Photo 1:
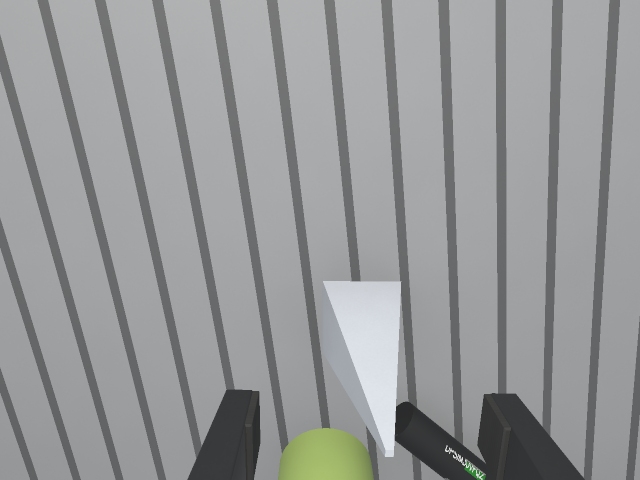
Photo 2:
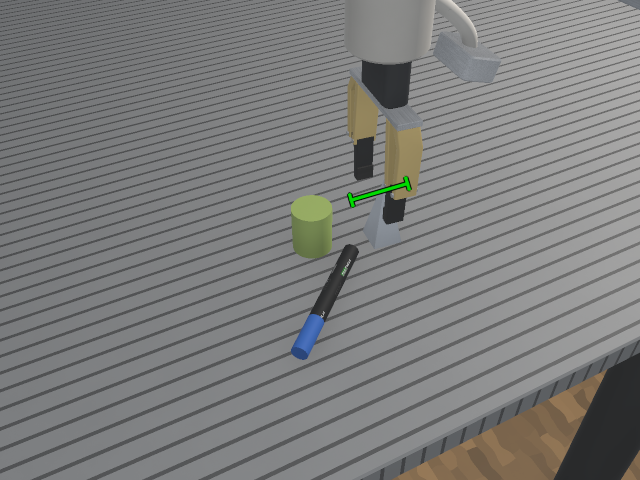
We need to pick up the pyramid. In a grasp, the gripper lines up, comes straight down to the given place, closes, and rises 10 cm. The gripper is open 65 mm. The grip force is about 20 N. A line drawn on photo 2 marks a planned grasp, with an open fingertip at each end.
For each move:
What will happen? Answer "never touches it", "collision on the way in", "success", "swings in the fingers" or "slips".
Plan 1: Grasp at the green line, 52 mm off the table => success
